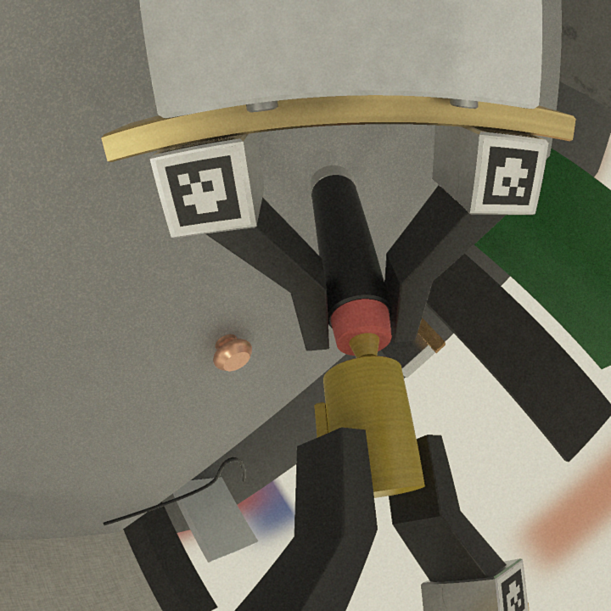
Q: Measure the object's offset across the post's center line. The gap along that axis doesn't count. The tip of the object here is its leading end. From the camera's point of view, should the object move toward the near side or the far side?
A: Toward the near side.

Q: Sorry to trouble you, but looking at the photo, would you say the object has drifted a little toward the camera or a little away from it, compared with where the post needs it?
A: away

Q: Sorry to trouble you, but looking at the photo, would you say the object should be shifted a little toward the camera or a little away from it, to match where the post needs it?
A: toward

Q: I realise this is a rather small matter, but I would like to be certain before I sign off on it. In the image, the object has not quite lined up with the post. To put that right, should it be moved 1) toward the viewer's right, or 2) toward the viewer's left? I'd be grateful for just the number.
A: 1
